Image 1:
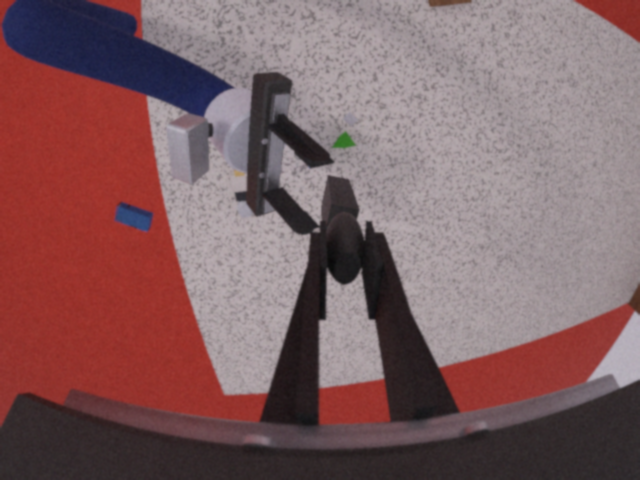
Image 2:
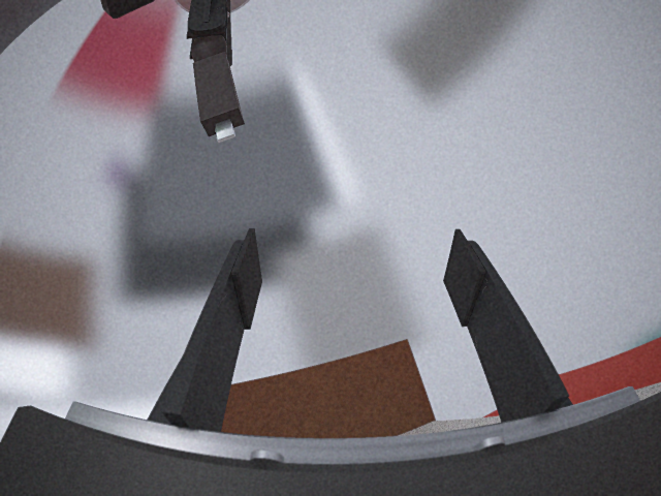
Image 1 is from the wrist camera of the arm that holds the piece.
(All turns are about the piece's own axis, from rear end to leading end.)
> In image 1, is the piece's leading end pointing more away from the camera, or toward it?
Away

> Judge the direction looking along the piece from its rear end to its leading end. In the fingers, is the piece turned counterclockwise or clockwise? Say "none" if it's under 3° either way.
Clockwise
